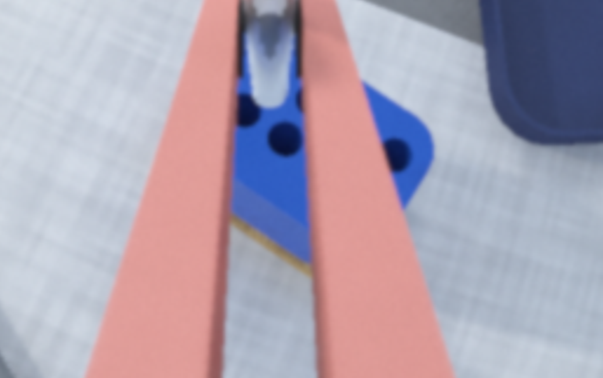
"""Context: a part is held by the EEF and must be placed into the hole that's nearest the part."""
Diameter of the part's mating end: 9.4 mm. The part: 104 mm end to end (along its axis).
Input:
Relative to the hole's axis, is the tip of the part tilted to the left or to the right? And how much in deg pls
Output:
5 deg right
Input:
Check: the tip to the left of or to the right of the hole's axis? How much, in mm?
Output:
5.1 mm right
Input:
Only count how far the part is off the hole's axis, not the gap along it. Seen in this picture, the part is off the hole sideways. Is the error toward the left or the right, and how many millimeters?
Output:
Toward the right, 5.1 mm
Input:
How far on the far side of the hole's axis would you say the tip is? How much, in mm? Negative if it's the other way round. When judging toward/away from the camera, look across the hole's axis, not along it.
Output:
-0.4
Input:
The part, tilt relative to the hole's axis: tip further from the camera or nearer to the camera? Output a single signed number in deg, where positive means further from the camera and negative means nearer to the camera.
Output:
7
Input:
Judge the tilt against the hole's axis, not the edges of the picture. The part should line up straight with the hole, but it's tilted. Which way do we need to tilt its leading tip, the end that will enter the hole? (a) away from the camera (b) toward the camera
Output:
b
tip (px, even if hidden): [269, 91]
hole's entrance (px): [244, 110]
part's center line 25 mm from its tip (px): [269, 69]
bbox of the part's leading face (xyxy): [254, 76, 285, 106]
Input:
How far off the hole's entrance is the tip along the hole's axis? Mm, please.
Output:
Can't tell exactly at this size: probably 14 to 40 mm. A closer look would help.
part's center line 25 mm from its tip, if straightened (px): [281, 61]
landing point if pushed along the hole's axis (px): [259, 117]
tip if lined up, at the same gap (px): [252, 83]
